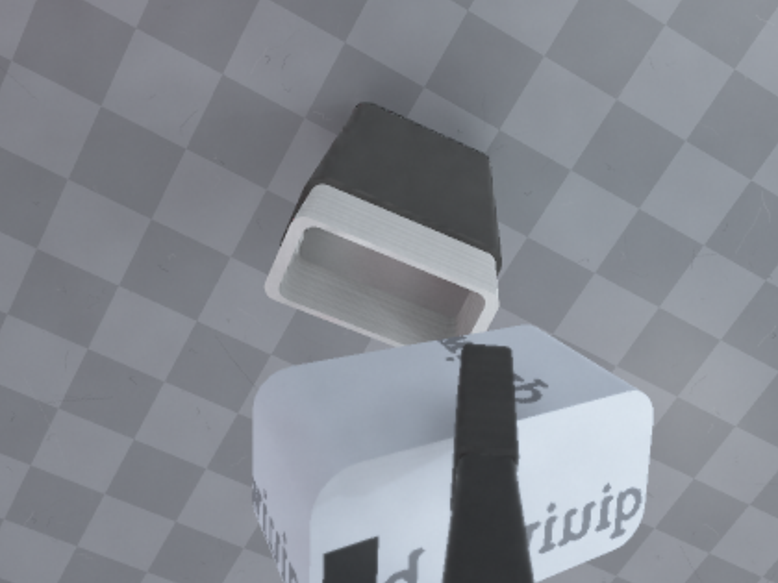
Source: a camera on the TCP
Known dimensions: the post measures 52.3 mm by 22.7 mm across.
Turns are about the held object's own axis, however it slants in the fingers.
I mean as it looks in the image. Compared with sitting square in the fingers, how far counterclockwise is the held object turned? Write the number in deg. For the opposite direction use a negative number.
-2

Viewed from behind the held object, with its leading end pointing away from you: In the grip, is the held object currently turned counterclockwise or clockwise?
Clockwise

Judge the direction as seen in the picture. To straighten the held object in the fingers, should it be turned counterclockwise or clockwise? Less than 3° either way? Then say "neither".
neither
